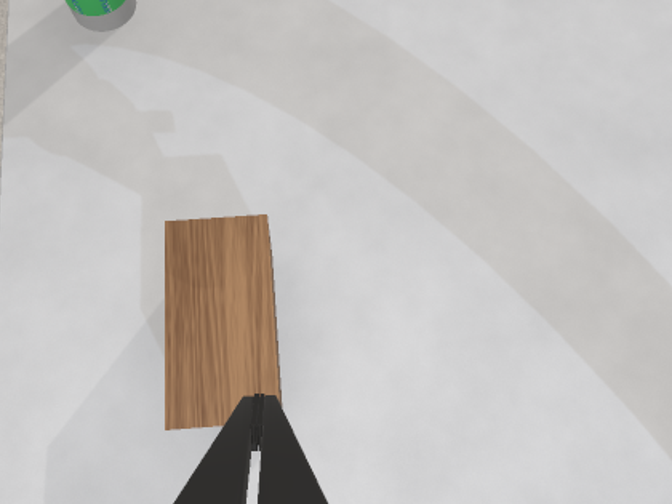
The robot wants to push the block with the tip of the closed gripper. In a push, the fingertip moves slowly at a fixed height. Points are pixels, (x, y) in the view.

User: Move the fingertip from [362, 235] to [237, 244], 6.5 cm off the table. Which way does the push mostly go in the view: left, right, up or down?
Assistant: left

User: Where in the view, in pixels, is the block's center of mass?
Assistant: [228, 327]

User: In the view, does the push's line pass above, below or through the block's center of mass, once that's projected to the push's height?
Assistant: Above it

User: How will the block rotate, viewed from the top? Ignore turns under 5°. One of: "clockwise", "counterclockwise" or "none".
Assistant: counterclockwise
